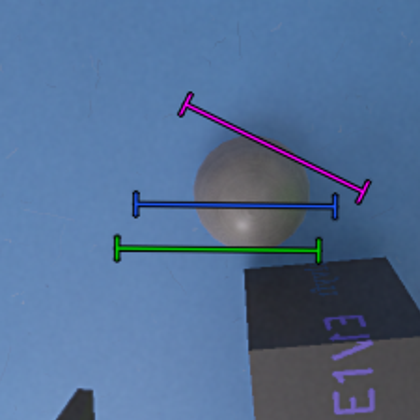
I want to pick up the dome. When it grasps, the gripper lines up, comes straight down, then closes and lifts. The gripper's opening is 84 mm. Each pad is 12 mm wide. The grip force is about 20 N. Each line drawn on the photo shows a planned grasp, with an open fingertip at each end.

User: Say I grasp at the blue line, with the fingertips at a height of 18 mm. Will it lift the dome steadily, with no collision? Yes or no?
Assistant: No
